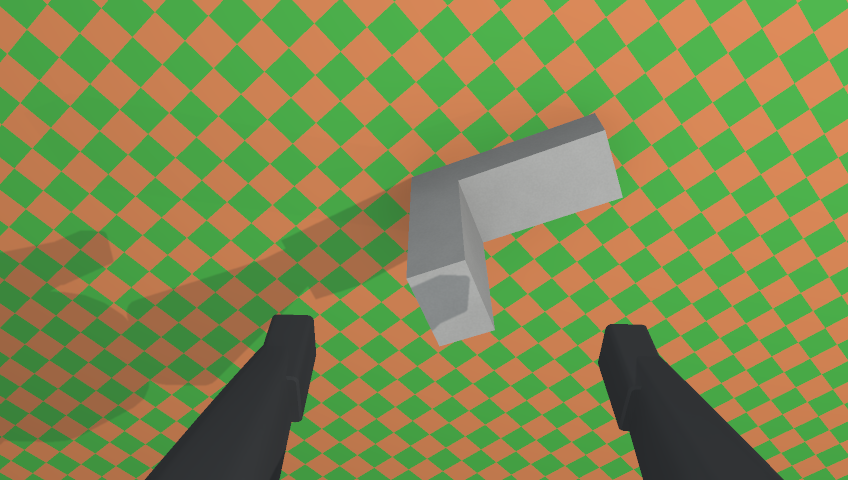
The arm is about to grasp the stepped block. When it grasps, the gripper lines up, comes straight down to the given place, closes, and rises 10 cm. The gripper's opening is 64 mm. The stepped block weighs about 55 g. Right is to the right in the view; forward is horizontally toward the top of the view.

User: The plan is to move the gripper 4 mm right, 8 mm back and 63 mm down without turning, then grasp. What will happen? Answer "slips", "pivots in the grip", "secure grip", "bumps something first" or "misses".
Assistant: slips

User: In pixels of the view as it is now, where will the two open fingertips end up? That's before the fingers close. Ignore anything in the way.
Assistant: (359, 226) and (564, 232)

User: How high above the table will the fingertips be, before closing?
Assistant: 53 mm

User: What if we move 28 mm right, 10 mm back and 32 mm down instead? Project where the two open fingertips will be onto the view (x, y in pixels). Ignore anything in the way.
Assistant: (437, 288) and (671, 294)
